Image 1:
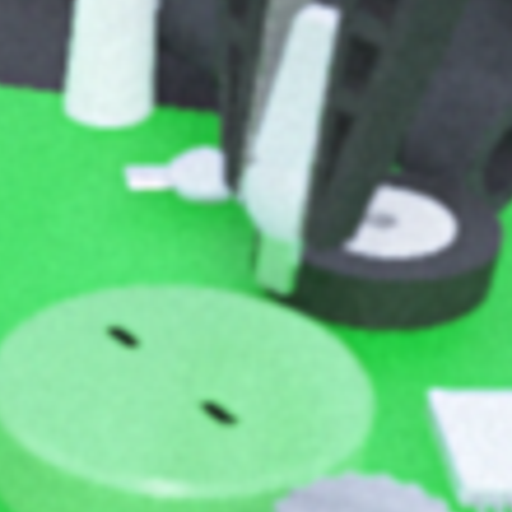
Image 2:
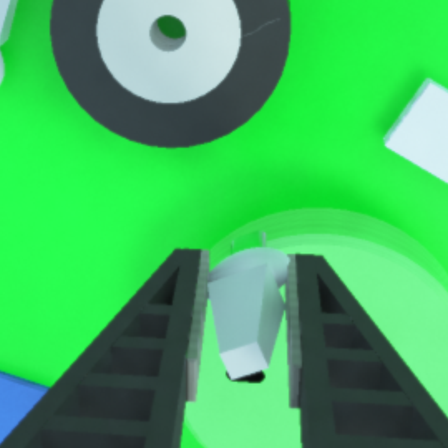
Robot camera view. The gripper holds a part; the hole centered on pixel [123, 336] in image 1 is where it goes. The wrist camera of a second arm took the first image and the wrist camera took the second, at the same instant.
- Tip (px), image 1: [272, 284]
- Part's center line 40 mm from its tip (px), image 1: [319, 32]
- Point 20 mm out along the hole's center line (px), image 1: [135, 214]
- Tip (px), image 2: [248, 239]
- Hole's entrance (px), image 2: [245, 375]
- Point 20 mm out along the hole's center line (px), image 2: [239, 435]
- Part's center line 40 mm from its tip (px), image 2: [244, 352]
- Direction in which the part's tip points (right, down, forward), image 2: [0.14, -0.37, 0.92]
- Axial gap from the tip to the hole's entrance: 1.0 mm
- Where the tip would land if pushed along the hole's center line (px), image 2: [249, 237]
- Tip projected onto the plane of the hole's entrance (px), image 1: [271, 290]
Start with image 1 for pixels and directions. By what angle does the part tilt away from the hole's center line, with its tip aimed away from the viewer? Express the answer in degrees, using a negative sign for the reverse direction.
1
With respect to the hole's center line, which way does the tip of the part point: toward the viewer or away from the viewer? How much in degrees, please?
Away, 1 degree
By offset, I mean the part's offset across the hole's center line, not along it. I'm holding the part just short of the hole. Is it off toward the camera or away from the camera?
It's off away from the camera.
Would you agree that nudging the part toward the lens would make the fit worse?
No
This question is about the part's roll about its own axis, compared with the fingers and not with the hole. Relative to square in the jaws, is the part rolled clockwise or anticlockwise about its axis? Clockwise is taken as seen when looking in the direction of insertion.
Anticlockwise
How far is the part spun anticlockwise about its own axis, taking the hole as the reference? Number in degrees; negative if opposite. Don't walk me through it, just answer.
24
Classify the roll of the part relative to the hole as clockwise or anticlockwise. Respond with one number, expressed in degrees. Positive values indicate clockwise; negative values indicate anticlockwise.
-24
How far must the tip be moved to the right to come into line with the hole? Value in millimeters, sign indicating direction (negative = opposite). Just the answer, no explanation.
-21.9
